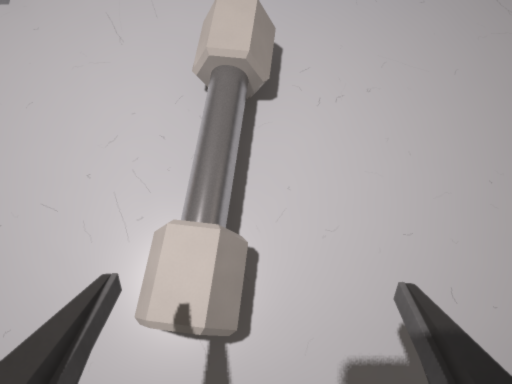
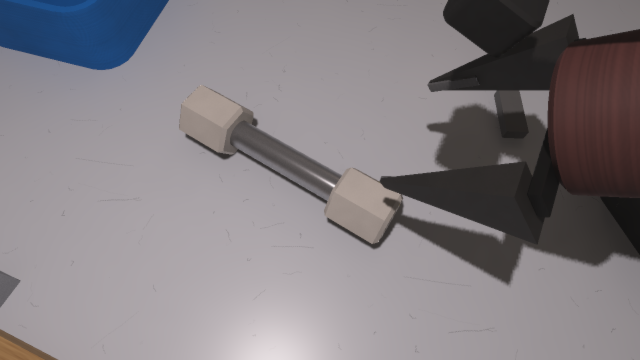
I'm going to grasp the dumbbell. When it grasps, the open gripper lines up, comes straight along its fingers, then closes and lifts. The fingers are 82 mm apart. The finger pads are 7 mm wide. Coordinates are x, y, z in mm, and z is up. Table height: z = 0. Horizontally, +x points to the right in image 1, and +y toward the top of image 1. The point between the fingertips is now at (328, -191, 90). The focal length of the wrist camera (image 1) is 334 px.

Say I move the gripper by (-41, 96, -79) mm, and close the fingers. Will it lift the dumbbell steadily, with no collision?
Yes
